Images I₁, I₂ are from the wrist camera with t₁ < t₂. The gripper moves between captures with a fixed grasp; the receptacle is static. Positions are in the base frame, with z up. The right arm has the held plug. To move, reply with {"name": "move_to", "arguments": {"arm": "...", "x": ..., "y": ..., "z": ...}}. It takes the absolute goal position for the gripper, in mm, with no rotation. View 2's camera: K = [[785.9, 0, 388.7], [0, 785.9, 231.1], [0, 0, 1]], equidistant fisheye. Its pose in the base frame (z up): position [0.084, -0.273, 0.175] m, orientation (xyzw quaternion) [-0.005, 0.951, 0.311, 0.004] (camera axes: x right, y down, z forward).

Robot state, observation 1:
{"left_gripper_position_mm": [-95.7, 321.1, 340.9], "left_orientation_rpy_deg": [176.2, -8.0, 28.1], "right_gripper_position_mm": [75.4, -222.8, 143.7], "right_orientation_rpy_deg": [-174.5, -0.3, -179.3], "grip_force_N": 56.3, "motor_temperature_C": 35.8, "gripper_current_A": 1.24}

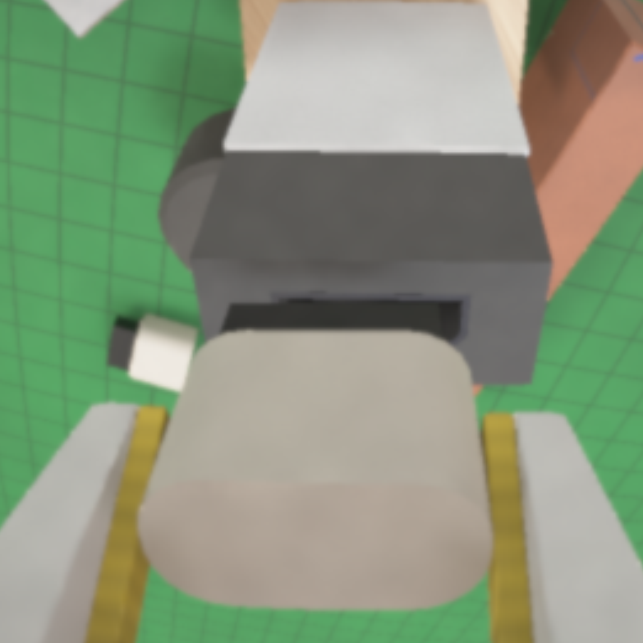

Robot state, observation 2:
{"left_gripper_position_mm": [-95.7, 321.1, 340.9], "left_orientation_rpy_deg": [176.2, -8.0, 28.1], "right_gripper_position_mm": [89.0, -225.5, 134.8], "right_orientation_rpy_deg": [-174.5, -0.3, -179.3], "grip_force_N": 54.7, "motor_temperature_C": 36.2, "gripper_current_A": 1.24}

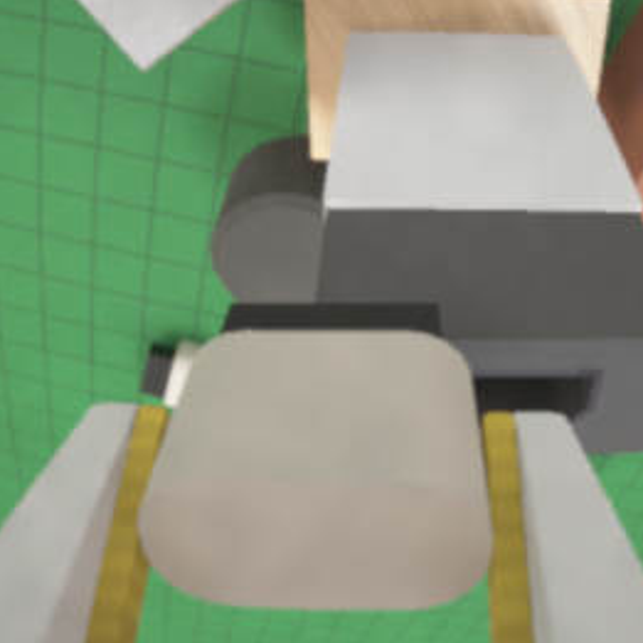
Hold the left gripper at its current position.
{"name": "move_to", "arguments": {"arm": "left", "x": -95.7, "y": 321.1, "z": 340.9}}
